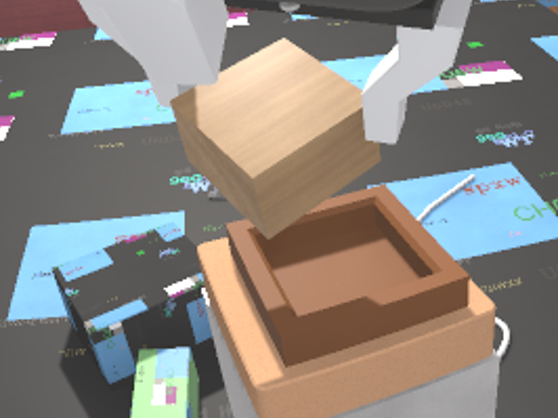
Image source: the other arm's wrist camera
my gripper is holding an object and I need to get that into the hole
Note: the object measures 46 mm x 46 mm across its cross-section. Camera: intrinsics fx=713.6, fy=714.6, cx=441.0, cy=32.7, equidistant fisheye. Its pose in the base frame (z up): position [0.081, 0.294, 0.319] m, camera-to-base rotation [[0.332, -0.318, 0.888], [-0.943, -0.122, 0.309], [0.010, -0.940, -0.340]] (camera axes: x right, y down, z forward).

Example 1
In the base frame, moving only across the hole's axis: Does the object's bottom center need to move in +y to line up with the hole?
no
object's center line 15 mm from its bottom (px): (275, 128)
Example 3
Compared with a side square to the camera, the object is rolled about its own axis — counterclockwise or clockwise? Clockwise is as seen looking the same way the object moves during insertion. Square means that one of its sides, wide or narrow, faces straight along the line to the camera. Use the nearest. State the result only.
counterclockwise
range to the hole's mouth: 25.5 cm
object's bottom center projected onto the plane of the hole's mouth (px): (292, 250)
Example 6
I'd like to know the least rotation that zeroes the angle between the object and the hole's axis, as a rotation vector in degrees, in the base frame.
[-5, 15, 0]
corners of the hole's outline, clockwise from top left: (253, 230), (373, 199), (434, 269), (297, 312)
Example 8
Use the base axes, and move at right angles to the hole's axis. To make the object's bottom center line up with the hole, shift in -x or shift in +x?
+x
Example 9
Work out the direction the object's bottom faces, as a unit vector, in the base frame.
[0.26, 0.08, -0.96]
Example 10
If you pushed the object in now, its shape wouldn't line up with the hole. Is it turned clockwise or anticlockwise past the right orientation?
It's turned anticlockwise past it.
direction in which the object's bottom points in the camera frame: [0.00, 0.81, 0.58]
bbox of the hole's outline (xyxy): [253, 199, 434, 312]
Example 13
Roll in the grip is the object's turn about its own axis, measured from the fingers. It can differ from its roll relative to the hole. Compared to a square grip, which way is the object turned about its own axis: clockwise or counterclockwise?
clockwise
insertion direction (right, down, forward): [-0.01, 0.94, 0.34]
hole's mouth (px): (339, 250)
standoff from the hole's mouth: 36.4 mm
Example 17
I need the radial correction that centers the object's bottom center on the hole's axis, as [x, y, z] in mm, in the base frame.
[6.6, -15.5, 0.0]
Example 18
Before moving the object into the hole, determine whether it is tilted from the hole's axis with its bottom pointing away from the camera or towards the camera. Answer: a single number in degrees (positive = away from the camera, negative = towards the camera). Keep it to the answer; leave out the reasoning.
15
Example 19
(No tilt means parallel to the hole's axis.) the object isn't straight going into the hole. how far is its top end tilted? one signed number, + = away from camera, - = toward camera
-15°
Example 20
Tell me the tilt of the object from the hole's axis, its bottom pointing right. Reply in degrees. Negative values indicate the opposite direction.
4
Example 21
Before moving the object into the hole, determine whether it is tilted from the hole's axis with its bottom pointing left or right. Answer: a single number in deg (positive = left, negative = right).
-4
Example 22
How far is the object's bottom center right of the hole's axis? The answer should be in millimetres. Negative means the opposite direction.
-16.7
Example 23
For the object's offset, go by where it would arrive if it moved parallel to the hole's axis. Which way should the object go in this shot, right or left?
It should go right.
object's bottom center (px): (282, 161)
